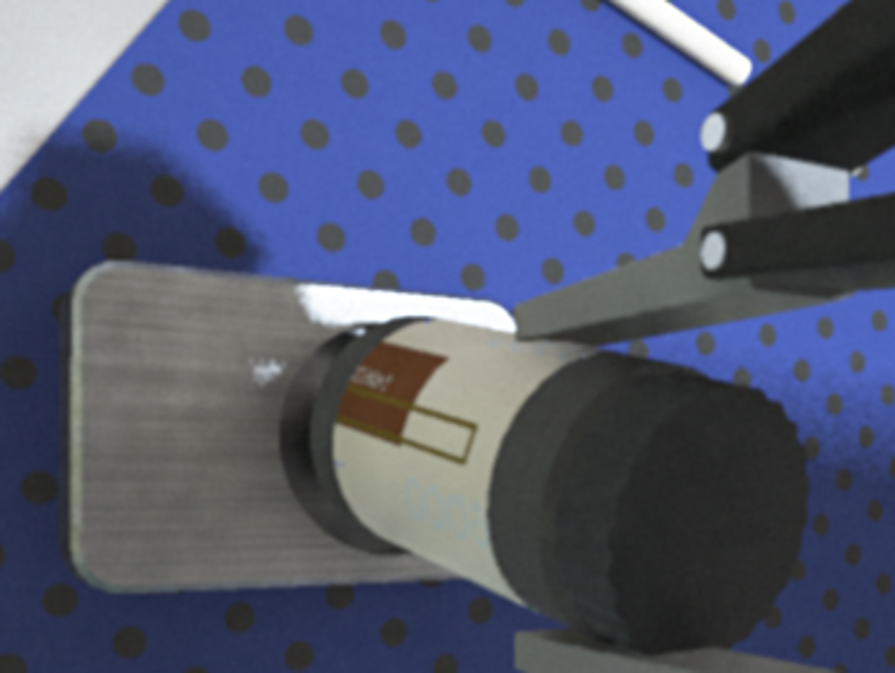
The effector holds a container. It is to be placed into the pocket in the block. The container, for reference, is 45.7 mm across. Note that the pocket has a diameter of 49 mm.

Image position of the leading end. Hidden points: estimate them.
(407, 424)
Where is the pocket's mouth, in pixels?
(393, 438)
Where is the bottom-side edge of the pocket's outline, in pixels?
(406, 554)
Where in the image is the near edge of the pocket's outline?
(279, 450)
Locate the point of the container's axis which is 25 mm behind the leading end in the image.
(478, 448)
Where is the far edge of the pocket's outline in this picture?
(496, 428)
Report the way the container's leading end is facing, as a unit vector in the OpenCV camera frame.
[-0.65, -0.22, 0.73]
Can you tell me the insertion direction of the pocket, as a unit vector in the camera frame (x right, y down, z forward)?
[-0.53, 0.00, 0.84]
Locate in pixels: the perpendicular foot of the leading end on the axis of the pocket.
(407, 437)
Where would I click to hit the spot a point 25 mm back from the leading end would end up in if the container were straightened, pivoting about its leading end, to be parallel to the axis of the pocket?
(461, 418)
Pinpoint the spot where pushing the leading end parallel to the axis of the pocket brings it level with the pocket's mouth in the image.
(393, 426)
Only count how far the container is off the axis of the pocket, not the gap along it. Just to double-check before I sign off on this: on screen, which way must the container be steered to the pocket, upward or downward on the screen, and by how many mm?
Downward, 2.6 mm
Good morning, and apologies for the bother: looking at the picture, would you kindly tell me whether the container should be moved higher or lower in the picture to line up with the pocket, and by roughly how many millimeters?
Lower, by 2.6 mm
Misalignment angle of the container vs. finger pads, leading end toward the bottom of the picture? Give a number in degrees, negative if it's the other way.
-13
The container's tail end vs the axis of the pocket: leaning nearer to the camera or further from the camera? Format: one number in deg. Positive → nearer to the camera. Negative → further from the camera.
-8
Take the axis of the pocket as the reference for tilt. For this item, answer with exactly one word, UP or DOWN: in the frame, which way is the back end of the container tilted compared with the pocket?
DOWN
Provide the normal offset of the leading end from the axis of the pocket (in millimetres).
2.6 mm
